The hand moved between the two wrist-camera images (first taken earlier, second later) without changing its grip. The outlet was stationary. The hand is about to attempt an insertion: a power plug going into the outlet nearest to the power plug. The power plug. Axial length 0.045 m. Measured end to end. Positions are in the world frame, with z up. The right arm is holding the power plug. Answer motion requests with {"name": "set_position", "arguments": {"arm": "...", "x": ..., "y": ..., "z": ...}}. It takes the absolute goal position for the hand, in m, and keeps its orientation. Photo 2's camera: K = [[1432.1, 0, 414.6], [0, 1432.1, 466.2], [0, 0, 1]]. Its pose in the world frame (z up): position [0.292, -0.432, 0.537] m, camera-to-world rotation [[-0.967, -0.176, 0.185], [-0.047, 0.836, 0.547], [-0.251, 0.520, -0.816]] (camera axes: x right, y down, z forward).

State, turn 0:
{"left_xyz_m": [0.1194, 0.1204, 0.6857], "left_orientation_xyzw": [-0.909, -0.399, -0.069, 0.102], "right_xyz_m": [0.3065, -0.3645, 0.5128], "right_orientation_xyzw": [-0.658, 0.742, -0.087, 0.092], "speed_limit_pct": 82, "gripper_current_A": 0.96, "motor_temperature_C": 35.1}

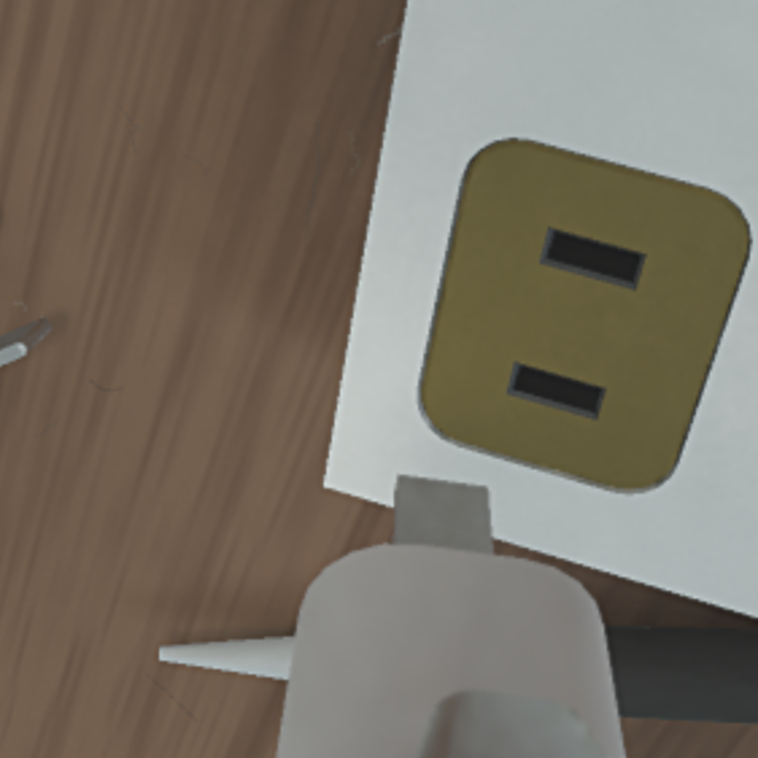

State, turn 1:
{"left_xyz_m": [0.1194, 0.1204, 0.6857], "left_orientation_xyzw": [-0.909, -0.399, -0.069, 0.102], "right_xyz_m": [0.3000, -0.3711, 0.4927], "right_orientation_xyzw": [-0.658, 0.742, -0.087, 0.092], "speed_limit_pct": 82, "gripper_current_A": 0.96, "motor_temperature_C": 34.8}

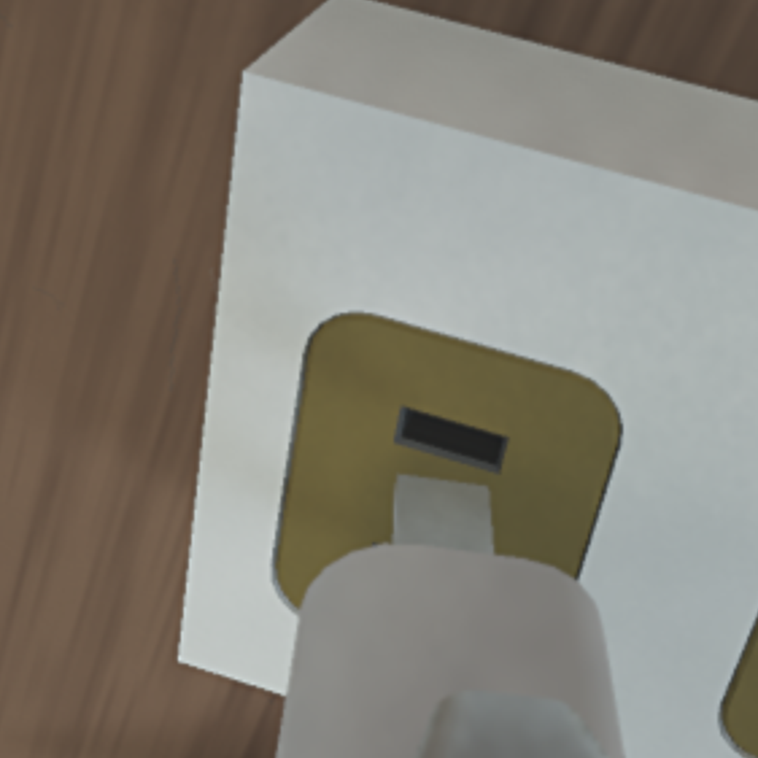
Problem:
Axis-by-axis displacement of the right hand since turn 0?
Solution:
[-0.0065, -0.0066, -0.0201]

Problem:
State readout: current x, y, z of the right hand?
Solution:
[0.3000, -0.3711, 0.4927]

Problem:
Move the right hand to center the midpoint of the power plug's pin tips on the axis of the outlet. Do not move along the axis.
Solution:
{"name": "set_position", "arguments": {"arm": "right", "x": 0.3009, "y": -0.3711, "z": 0.4927}}
